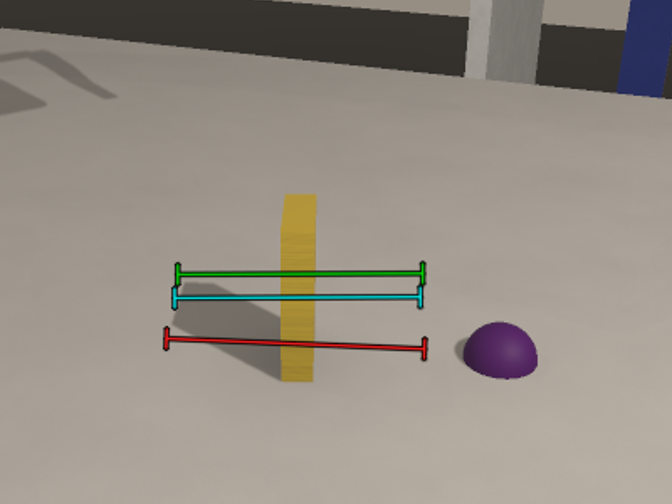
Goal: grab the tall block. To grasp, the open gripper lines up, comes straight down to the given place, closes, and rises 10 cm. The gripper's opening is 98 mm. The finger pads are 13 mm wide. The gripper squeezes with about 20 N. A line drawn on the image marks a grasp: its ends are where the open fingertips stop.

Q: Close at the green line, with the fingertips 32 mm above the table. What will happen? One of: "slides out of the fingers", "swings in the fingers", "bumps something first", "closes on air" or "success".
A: success
